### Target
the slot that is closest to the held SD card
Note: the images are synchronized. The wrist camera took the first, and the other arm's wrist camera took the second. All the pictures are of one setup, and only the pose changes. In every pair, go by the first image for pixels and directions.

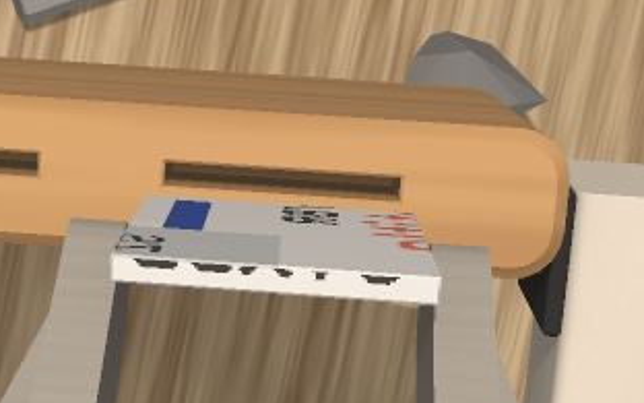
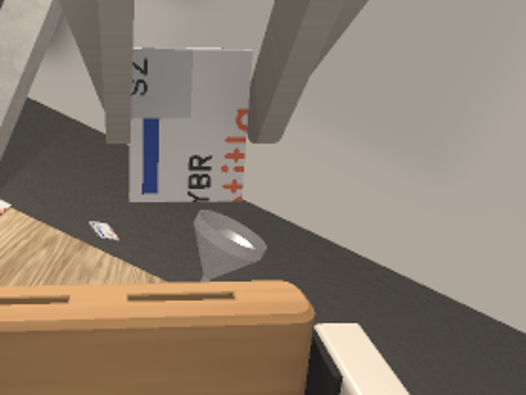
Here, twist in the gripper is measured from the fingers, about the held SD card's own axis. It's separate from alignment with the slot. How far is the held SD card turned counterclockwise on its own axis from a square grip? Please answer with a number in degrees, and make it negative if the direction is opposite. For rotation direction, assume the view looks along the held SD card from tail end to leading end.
0
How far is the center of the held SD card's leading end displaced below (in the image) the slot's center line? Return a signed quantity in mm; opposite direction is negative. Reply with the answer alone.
0
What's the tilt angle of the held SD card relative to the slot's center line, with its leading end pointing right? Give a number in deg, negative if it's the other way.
0

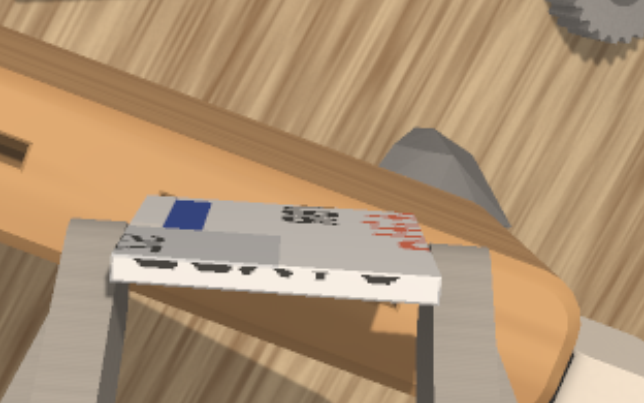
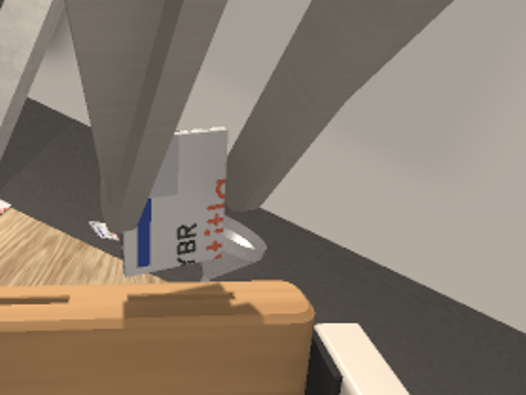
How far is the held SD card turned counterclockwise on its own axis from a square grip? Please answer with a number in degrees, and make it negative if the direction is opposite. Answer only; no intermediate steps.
0
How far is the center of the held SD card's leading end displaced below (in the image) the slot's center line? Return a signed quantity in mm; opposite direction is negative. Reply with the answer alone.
-4
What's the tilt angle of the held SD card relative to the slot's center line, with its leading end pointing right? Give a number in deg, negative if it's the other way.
2
